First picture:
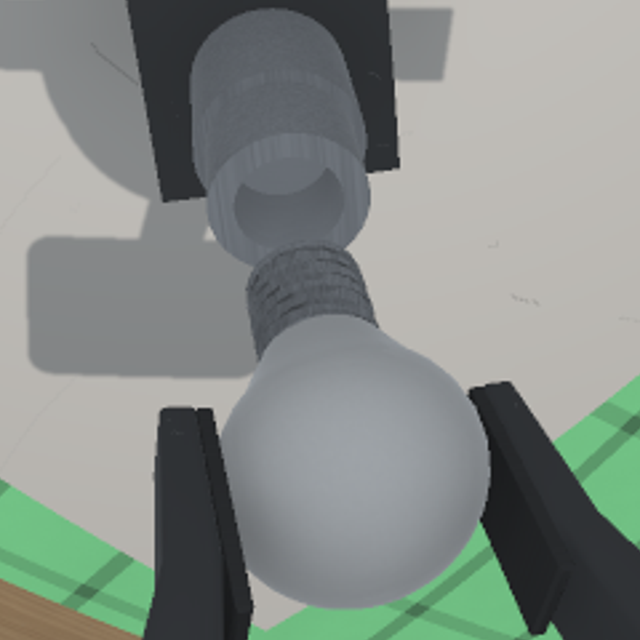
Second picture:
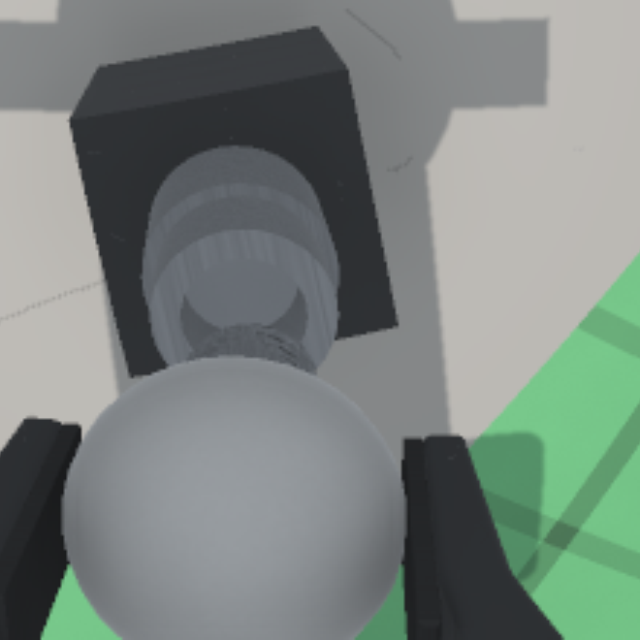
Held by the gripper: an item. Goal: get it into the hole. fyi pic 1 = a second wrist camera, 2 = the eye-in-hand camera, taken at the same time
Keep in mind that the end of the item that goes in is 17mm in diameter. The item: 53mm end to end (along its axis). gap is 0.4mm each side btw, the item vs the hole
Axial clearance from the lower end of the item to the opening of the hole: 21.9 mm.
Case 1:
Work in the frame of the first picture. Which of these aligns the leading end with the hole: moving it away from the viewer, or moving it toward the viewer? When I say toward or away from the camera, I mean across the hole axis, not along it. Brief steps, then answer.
The first picture: leading end at [302, 283], hole at [289, 205]
The second picture: leading end at [250, 383], hole at [244, 317]
Let g be the gap along the axis, d the offset away from the first picture's camera, and s the offset to the right in the first picture
s ≈ 0.2 mm
In the first picture it looks 11.4 mm out along the axis: 0.55 g + 0.83 d = 11.4
In the second picture it looks 8.5 mm out along the axis: 0.35 g - 0.92 d + 0.15 s = 8.5
Solving: g = 22.0 mm, d = -0.8 mm
Answer: away
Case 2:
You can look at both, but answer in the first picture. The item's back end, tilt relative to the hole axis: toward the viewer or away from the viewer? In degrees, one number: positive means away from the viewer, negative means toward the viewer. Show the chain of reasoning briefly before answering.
If it were straight, the item would be seen about 37° from end-on
It's seen about 40° from end-on
Its back end leans 40 - 37 = 3° away from the viewer, so its leading end points toward the viewer
Answer: 3
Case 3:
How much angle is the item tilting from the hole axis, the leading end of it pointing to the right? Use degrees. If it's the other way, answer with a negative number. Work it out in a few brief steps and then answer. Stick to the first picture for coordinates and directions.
Leading end at [302, 283]
50 mm back along its center line: [371, 560]
If it were straight, that would be at [339, 552]
The difference has a component of 31.6 px to the right
At about 9.28 px/mm, that's 31.6 / 9.28 = 3.4 mm
Its back end leans asin(3.4 / 50) = 4° that way, so its leading end points to the left
Answer: -4
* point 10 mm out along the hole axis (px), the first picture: [294, 240]
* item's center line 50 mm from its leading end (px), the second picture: [227, 585]
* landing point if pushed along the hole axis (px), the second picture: [244, 322]
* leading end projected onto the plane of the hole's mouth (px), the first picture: [289, 200]
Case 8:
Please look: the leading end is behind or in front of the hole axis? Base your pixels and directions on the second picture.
behind
